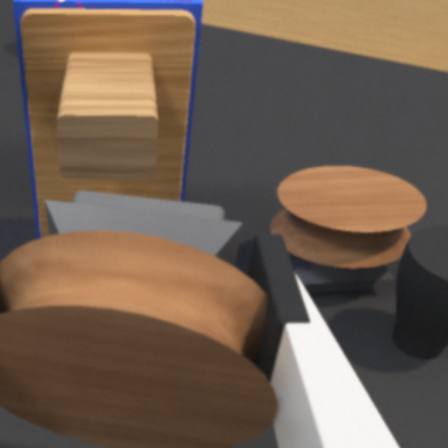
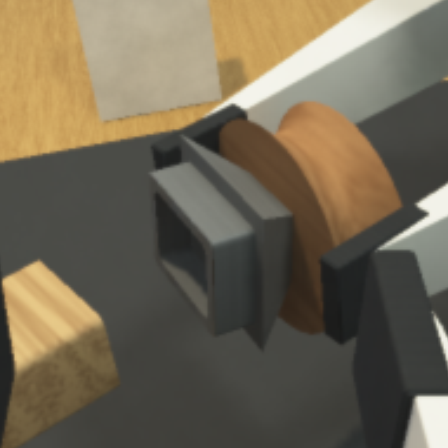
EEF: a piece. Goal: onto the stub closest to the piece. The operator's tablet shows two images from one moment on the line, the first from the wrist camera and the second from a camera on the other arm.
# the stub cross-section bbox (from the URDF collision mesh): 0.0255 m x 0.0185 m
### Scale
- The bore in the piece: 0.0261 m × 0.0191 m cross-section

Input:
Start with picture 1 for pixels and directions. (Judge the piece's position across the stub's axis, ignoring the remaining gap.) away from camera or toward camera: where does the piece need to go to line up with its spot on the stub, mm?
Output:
toward camera, 6.2 mm

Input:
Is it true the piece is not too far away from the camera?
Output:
No

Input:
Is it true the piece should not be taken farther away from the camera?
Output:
Yes

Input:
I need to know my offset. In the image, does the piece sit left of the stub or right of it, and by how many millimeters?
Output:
Right of it, 9.4 mm

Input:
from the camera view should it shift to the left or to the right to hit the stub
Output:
to the left

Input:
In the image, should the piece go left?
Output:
Yes

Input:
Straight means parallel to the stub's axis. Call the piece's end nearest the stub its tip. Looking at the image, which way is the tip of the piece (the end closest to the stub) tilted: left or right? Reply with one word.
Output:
right

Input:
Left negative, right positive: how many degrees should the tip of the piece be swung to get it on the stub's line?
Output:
-11°

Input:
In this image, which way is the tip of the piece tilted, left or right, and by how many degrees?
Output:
Right, 11 degrees

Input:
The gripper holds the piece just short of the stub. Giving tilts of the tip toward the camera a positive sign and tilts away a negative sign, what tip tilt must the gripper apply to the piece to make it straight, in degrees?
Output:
-6°

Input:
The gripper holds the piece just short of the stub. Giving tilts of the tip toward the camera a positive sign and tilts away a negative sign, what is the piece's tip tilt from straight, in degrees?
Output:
+6°
